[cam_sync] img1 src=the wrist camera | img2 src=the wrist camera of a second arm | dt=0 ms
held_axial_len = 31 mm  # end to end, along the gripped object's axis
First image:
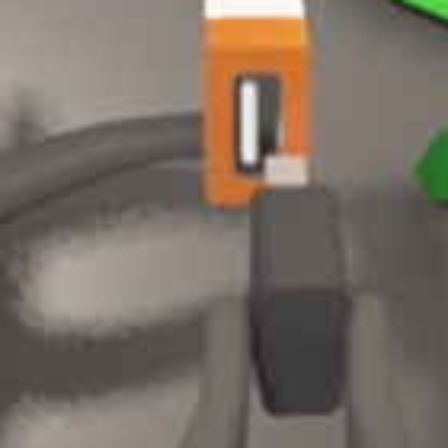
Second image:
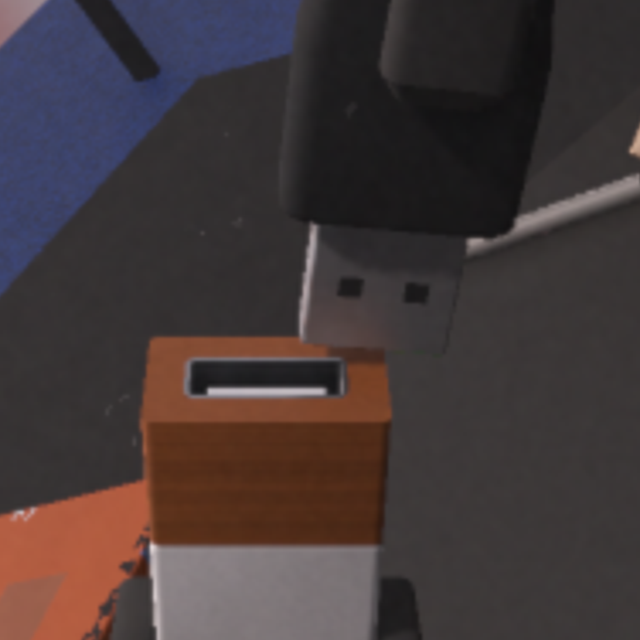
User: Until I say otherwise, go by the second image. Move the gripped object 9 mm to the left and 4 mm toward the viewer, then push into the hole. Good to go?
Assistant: Not yet. Tilt the gripped object's rear end 6° to the left, pivoting on its tip. Then make that move, and guide it straight in.

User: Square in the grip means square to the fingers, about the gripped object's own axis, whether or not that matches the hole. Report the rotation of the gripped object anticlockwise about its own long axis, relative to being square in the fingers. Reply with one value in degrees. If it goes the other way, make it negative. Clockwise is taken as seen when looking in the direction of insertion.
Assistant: 0
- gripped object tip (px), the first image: (284, 199)
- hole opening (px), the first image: (256, 126)
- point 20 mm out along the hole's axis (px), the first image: (260, 193)
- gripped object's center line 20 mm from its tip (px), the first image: (295, 291)
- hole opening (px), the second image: (266, 377)
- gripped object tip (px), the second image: (371, 337)
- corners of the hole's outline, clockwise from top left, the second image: (191, 360), (341, 360), (344, 395), (188, 395)
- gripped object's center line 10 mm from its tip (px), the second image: (389, 228)
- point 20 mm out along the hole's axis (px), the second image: (266, 151)
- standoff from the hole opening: 2 mm
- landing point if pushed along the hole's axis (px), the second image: (370, 355)
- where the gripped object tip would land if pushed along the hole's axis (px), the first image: (284, 193)

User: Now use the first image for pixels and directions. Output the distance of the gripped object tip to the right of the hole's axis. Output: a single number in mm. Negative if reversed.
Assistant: 3

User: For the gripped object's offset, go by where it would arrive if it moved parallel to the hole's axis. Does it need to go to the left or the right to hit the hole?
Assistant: left

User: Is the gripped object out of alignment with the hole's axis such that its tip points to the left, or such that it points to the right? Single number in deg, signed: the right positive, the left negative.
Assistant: -1
